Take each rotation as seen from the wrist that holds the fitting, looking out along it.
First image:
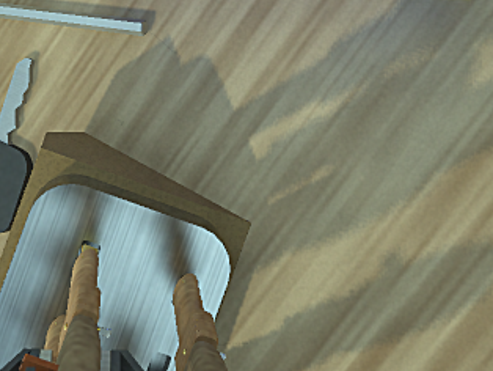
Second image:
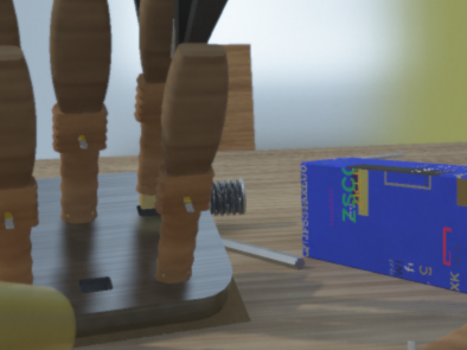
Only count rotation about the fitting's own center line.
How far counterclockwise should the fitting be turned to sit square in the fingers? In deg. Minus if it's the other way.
19
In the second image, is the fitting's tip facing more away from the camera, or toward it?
away
